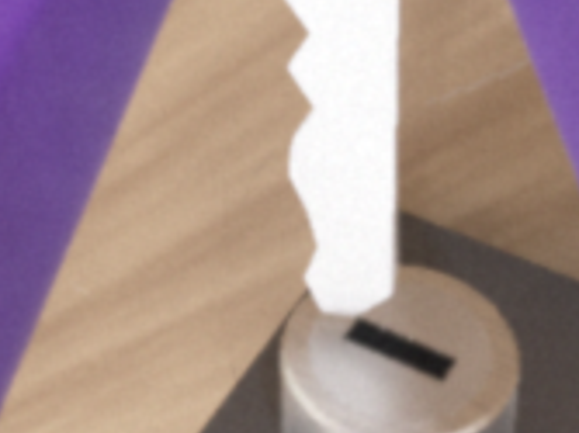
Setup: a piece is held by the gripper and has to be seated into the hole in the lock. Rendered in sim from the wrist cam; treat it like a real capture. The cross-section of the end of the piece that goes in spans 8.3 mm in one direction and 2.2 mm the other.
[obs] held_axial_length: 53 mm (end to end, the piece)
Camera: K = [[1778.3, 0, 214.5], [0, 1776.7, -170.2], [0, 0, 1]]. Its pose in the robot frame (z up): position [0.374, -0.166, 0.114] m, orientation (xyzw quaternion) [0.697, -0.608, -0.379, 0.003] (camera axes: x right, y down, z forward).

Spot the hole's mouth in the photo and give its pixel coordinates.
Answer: (399, 349)

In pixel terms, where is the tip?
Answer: (341, 304)

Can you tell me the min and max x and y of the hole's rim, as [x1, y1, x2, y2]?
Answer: [341, 315, 458, 383]

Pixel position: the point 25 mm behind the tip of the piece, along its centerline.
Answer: (342, 38)

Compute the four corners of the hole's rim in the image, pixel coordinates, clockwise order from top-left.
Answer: (357, 315), (458, 359), (443, 383), (341, 338)

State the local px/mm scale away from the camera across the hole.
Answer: 9.9

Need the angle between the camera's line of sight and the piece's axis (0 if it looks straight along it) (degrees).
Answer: 48 deg

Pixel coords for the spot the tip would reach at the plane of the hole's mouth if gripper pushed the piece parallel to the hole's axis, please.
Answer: (340, 323)

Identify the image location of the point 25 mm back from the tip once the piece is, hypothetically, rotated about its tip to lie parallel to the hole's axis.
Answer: (344, 58)

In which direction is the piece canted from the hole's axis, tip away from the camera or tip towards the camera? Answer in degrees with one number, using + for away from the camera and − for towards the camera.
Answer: -6

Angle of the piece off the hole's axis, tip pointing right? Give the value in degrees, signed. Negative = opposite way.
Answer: 1

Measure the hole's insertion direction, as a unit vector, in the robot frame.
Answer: [-1.00, 0.00, 0.00]

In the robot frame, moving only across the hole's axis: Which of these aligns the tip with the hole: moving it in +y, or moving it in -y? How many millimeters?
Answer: -y, 5 mm

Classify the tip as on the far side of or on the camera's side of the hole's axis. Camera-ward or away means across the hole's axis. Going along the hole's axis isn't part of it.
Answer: far side

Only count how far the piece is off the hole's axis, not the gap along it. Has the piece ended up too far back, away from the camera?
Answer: Yes

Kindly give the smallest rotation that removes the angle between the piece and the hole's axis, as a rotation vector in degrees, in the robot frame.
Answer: [0, -5, -3]

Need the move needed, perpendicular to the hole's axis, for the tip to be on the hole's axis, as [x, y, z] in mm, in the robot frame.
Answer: [0.0, -5.2, 0.0]

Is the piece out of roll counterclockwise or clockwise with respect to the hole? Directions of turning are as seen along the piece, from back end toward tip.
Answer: counterclockwise

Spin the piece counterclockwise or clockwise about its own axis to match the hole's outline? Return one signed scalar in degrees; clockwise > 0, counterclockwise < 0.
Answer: 13

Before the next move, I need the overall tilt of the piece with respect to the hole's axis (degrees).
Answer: 6 deg
